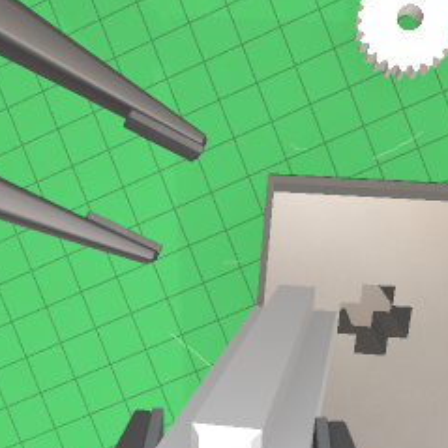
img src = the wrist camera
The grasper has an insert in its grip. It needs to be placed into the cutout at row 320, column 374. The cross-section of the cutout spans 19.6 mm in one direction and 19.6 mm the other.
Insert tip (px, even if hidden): [294, 325]
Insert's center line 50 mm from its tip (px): [270, 382]
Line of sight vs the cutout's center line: 14 deg

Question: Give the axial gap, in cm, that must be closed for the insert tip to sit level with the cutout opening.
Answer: Hard to tell when looking along the axis: about 3.20 to 5.70 cm. A look from the side would settle it.
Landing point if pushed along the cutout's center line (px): [291, 297]

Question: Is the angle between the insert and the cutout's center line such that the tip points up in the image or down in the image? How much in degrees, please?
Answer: 0 deg

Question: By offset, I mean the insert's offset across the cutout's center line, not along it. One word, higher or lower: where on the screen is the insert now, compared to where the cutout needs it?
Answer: higher

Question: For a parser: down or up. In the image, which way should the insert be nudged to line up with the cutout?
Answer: down

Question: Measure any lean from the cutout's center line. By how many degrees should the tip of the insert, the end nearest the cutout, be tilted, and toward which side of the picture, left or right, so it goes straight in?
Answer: 6° to the left

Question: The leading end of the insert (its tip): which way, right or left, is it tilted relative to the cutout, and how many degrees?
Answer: Right, 6°

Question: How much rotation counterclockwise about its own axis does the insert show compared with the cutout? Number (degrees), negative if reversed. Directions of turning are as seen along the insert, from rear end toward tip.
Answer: 1

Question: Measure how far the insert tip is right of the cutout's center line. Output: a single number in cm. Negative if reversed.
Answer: -2.33

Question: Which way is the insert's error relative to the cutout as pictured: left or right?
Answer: Left
